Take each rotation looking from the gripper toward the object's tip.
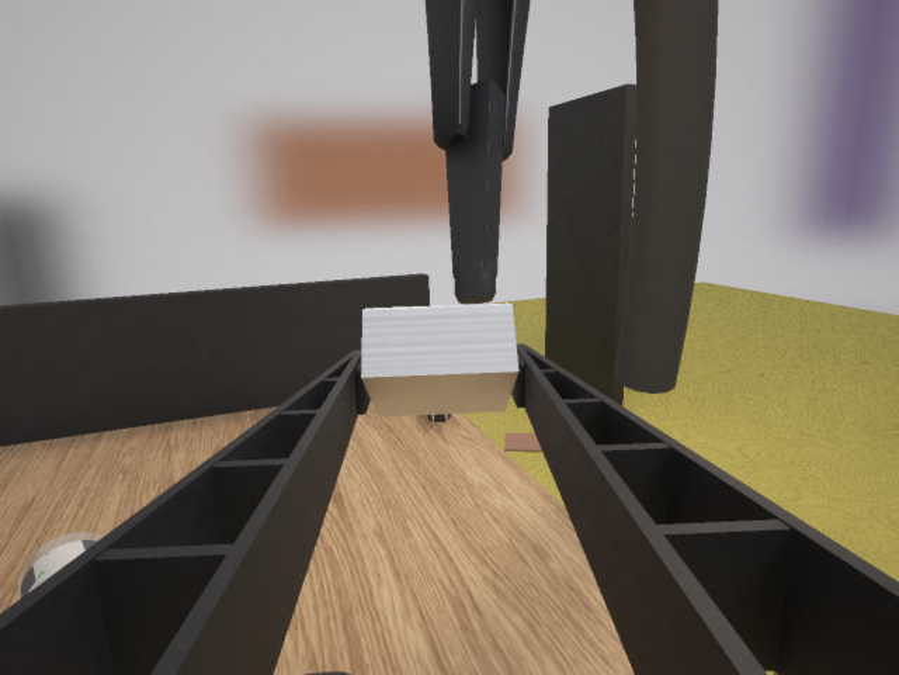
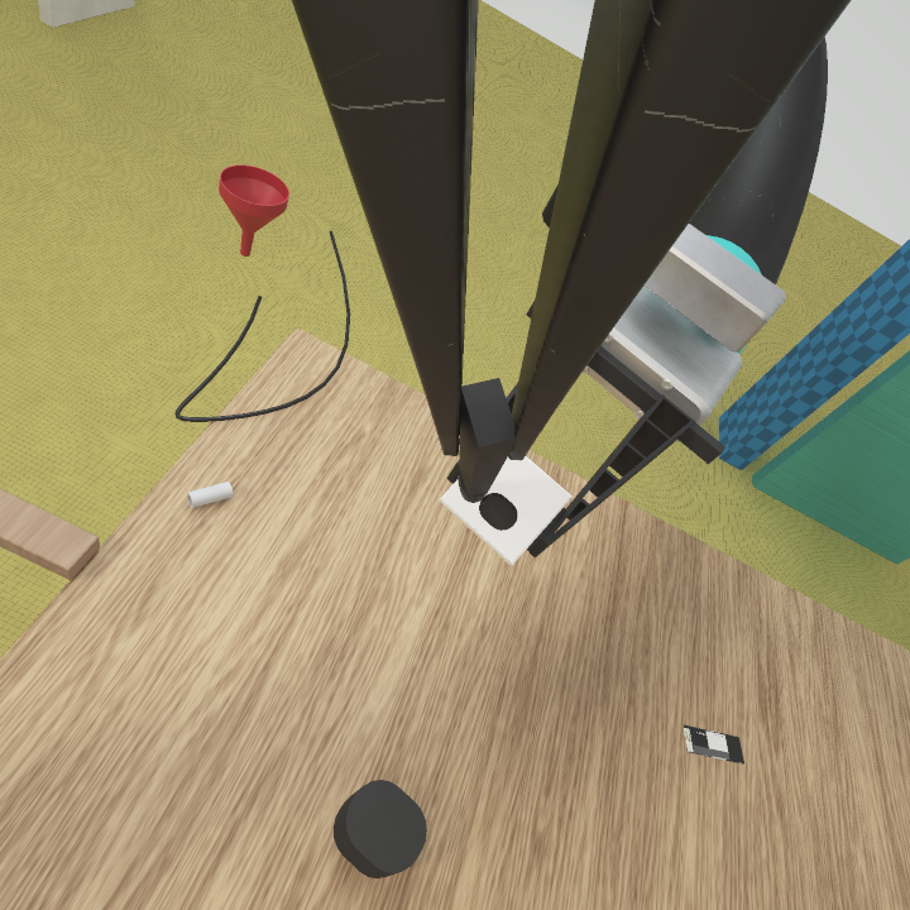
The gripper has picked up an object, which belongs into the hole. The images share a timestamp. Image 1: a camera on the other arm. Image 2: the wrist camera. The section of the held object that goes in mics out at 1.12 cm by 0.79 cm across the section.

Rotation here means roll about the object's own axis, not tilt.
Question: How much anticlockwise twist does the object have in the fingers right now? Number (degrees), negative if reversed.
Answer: +19

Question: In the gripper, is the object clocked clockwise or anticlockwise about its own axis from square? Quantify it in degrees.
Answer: Anticlockwise, 19°
